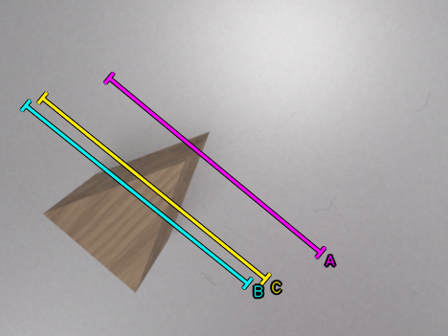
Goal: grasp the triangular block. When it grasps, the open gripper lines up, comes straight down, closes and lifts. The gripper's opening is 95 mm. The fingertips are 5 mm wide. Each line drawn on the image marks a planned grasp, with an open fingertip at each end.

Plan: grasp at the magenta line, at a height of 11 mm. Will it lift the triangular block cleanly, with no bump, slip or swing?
Yes.
